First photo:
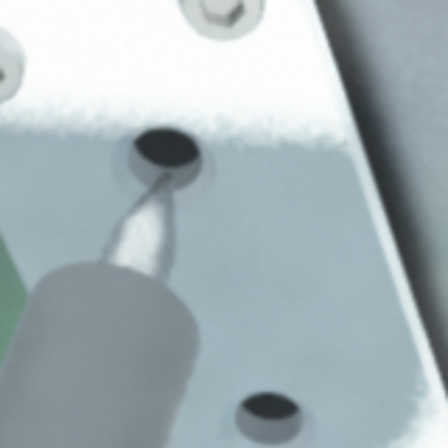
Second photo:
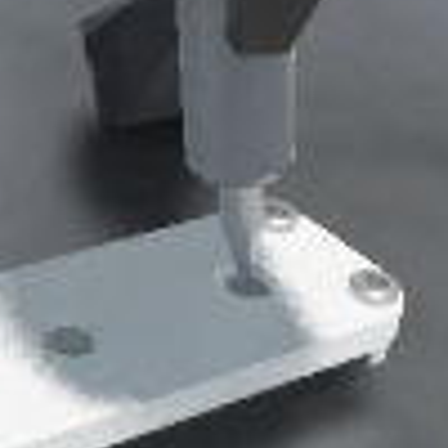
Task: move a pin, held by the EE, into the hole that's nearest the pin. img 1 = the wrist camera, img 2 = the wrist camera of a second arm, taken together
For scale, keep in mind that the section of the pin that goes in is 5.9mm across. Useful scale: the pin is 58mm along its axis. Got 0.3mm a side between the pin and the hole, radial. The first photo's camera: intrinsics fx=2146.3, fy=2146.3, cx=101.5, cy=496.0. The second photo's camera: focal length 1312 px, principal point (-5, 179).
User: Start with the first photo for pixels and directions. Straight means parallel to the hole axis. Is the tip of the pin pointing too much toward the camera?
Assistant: Yes
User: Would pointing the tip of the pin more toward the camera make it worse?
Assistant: Yes
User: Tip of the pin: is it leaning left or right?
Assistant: Right.
